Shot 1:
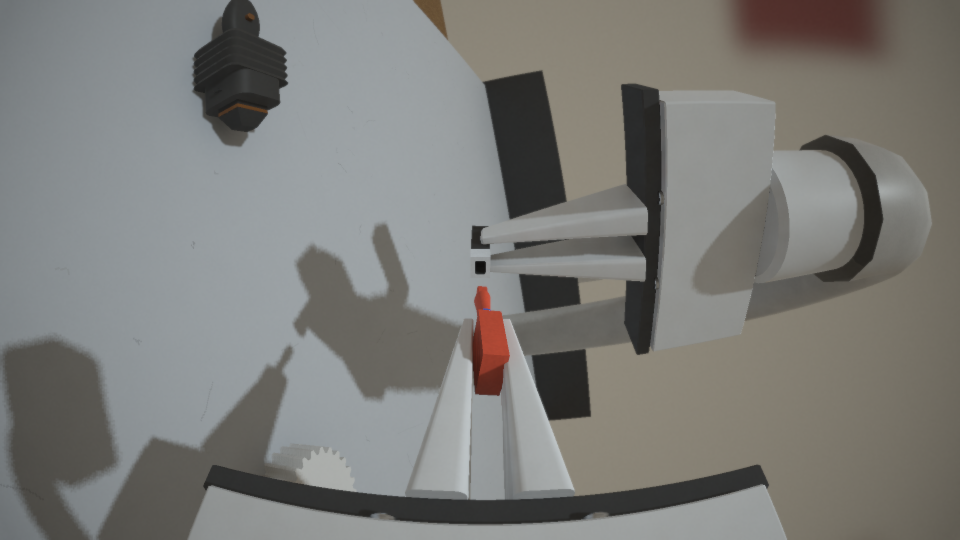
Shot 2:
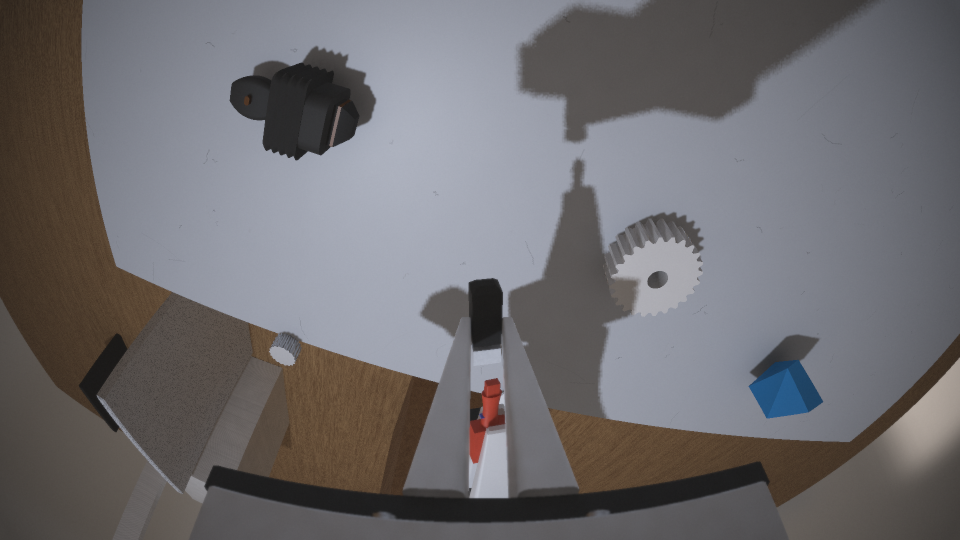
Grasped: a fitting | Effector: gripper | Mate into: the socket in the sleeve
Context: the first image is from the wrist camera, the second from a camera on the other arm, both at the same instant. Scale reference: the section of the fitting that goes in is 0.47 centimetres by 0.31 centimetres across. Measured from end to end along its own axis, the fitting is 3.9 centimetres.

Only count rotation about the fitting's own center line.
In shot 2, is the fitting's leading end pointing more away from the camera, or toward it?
toward

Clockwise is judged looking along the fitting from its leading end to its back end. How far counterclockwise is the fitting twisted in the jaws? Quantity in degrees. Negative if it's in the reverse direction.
8

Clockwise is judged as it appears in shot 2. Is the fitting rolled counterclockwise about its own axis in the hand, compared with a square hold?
yes
